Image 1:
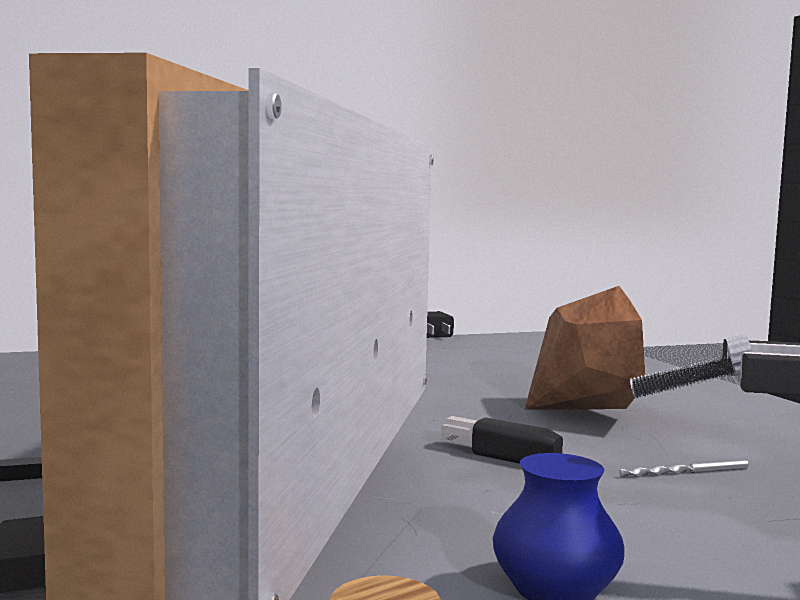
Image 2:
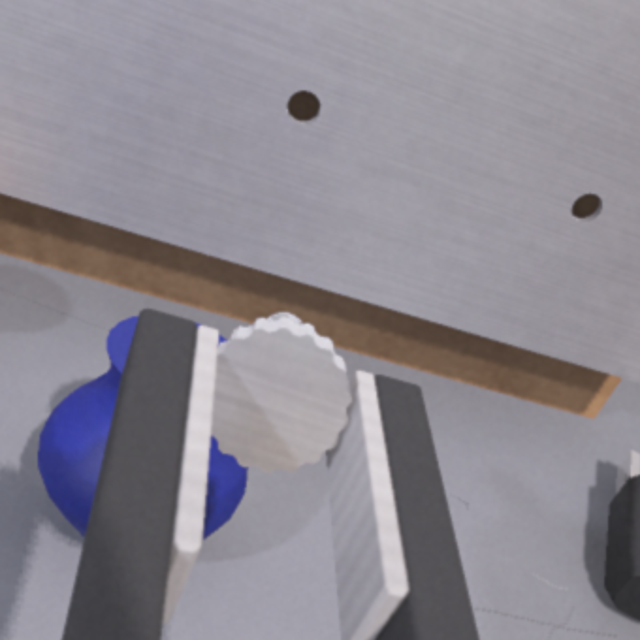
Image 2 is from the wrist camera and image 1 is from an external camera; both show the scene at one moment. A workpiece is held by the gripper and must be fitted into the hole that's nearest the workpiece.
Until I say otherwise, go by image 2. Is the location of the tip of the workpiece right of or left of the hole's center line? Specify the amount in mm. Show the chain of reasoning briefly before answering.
Leading end at [283, 334], hole at [303, 107]
Gap along the axis ≈ 73.0 mm
Pushed straight in, it lands at [278, 131]
Its miss has a component of 27.2 px left
Scale that way ≈ 5.15 px/mm
Offset = 27.2 / 5.15 = 5.3 mm
Final answer: left, 5.3 mm
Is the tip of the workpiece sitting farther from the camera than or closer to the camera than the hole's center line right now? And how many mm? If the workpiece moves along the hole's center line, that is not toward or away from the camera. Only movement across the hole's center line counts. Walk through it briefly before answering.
Image 2: leading end at [283, 334], hole at [303, 107]
Image 1: leading end at [632, 388], hole at [375, 350]
Let g be the gap along the axis, d the offset away from image 2's camera, and s the offset to the right in image 2
s ≈ -5.3 mm
In image 2 it looks 27.4 mm out along the axis: 0.32 g + 0.95 d + 0.04 s = 27.4
In image 1 it looks 71.2 mm out along the axis: 0.98 g + 0.11 d + 0.16 s = 71.2
Solving: g = 73.0 mm, d = 4.5 mm
Final answer: farther, 4.5 mm
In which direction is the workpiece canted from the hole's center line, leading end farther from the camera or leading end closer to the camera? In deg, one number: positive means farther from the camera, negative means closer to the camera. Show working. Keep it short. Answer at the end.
If it were straight, the workpiece would be seen about 33° from end-on
It's seen about 12° from end-on
Its tail end leans 33 - 12 = 21° closer to the camera, so its leading end points farther from the camera
Final answer: +21
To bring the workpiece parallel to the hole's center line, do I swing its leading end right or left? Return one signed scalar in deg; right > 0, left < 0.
-1
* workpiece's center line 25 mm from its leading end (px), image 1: [726, 366]
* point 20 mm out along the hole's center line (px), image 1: [443, 354]
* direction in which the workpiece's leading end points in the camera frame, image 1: [-0.90, 0.27, 0.34]
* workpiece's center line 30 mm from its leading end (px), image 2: [276, 396]
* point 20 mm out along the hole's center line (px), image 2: [307, 146]
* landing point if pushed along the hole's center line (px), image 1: [373, 372]
